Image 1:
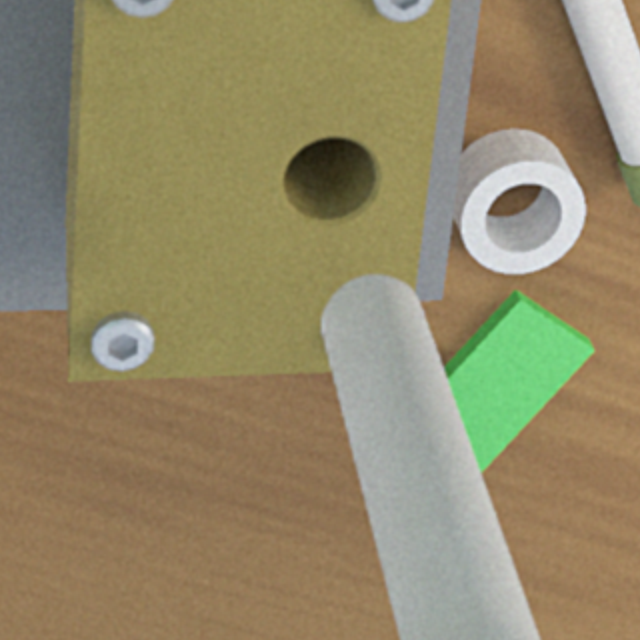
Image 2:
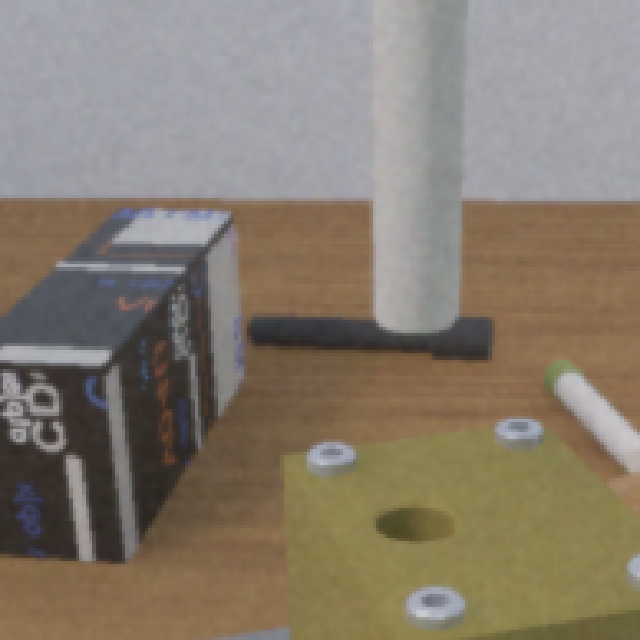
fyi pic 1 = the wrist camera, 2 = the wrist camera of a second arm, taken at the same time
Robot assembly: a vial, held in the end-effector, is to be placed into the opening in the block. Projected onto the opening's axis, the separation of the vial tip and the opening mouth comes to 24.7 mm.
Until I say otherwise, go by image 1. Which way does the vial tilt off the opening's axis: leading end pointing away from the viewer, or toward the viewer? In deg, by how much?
0°
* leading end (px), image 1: (370, 313)
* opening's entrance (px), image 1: (330, 181)
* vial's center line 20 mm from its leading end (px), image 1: (410, 445)
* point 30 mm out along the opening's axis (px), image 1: (379, 339)
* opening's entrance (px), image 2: (416, 521)
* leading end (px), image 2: (416, 320)
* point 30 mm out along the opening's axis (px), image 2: (419, 274)
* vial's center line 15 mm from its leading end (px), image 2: (417, 181)
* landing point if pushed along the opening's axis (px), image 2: (413, 519)
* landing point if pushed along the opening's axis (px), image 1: (331, 186)
